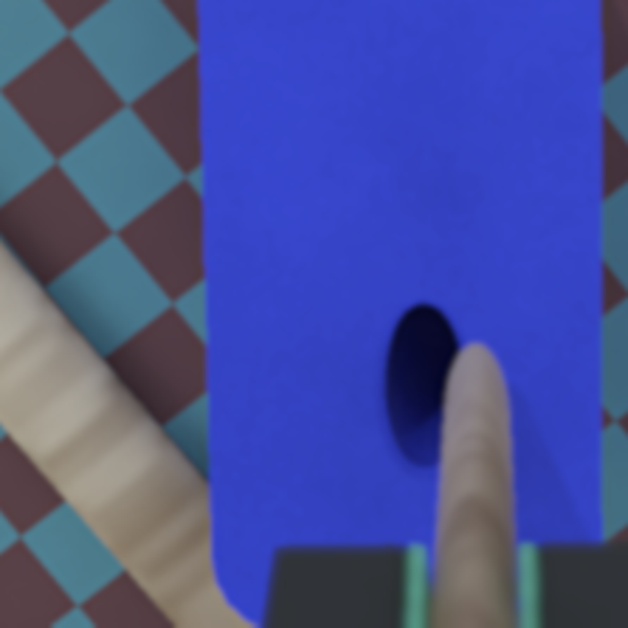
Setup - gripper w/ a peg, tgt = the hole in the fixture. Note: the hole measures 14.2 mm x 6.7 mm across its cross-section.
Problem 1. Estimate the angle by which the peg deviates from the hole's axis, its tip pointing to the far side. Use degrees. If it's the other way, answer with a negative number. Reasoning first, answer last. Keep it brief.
Tip at [477, 421]
30 mm back along its center line: [475, 584]
If it were straight, that would be at [466, 601]
The difference has a component of 17.2 px to the near side
At about 16.0 px/mm, that's 17.2 / 16.0 = 1.1 mm
Its back end leans asin(1.1 / 30) = 2° that way, so its tip points to the far side
Final answer: +2
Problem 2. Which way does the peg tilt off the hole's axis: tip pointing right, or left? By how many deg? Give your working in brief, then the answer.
Tip at [477, 421]
30 mm back along its center line: [475, 584]
If it were straight, that would be at [466, 601]
The difference has a component of 7.1 px right
At about 16.59 px/mm, that's 7.1 / 16.59 = 0.4 mm
Its back end leans asin(0.4 / 30) = 1° that way, so its tip points left
Final answer: 1° left
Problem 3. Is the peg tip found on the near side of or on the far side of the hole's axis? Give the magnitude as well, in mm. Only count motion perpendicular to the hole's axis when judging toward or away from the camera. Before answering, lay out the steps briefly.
Tip at [477, 421], hole at [424, 388]
Gap along the axis ≈ 8.1 mm
Pushed straight in, it lands at [479, 386]
Its miss has a component of 8.0 px to the near side
Scale that way ≈ 11.72 px/mm
Offset = 8.0 / 11.72 = 0.7 mm
Final answer: 0.7 mm to the near side
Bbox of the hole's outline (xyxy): [383, 306, 464, 469]
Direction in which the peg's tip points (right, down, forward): [0.00, -0.05, 1.00]
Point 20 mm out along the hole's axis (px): [409, 484]
